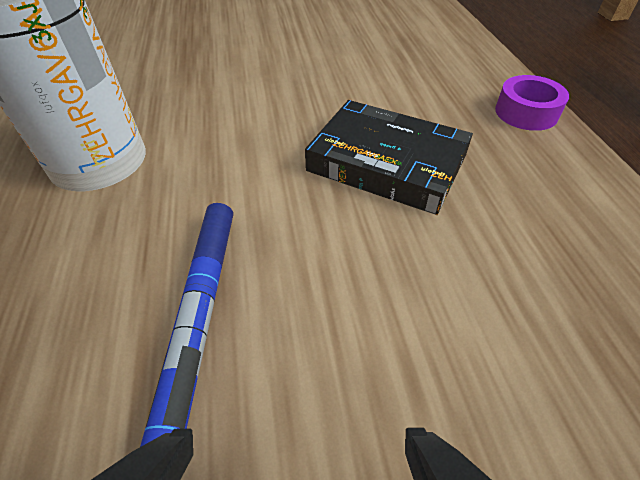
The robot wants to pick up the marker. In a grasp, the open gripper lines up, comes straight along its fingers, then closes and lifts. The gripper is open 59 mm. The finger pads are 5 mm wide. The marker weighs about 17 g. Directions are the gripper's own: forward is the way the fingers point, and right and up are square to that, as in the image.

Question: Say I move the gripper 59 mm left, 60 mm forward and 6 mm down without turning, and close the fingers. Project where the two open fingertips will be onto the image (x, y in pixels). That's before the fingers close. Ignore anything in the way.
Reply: (99, 375) and (237, 375)

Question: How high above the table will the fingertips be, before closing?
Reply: 15 mm

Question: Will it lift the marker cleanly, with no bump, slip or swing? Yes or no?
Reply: No
